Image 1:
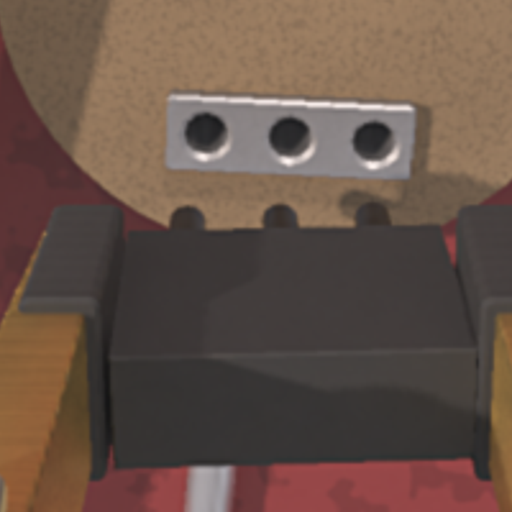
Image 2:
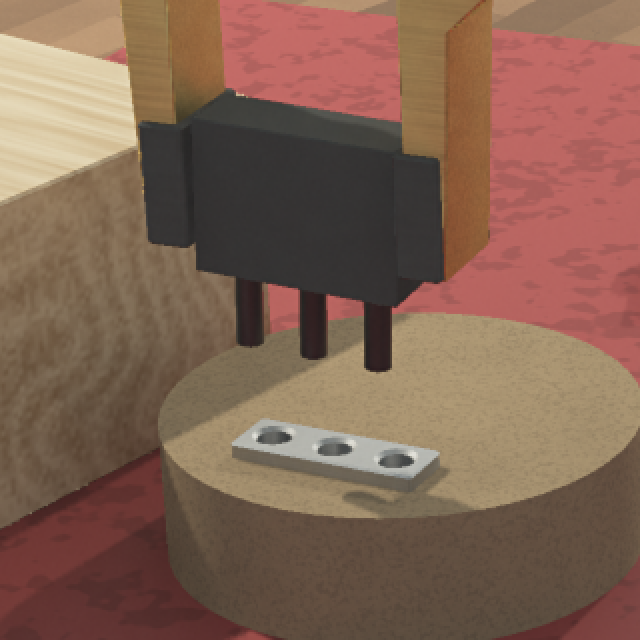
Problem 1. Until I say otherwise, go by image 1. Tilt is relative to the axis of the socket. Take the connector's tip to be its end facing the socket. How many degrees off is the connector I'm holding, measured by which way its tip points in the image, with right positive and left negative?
-3°

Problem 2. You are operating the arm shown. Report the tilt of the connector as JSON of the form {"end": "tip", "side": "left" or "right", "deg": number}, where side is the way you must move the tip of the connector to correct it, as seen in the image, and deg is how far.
{"end": "tip", "side": "right", "deg": 3}

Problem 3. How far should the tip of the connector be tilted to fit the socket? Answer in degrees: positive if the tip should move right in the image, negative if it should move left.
+3°

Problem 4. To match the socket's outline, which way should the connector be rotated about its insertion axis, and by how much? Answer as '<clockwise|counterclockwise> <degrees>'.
clockwise 3

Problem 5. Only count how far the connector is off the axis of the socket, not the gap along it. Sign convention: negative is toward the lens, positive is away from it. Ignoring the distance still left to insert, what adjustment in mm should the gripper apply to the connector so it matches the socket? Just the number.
-3

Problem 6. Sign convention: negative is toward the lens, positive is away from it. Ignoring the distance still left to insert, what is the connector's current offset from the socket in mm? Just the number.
3

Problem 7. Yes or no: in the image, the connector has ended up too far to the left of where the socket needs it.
Yes
